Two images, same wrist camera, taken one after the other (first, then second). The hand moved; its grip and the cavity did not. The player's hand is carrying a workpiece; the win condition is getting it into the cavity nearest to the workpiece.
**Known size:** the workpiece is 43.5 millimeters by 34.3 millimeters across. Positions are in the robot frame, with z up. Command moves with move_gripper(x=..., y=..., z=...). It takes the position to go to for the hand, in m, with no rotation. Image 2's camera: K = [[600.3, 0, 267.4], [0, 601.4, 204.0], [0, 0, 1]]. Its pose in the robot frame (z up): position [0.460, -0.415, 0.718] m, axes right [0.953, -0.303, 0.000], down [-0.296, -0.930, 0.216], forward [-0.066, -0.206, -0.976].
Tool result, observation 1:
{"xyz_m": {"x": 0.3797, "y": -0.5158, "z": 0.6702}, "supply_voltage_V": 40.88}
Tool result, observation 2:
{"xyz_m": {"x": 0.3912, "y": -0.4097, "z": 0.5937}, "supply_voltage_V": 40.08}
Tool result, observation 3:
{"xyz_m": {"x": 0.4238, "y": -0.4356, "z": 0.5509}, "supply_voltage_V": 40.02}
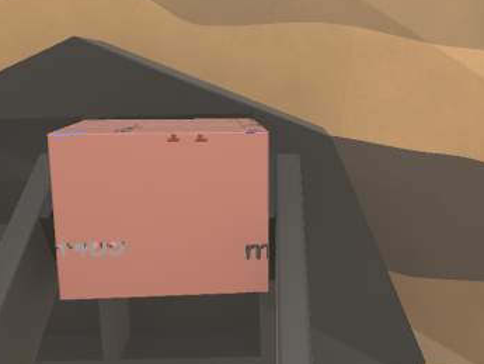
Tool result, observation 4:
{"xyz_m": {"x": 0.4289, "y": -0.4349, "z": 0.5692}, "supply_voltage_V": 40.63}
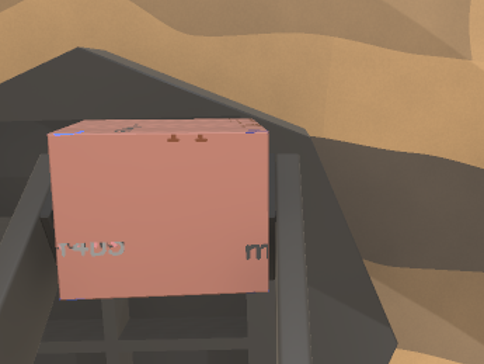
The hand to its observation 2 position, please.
move_gripper(x=0.3912, y=-0.4097, z=0.5937)
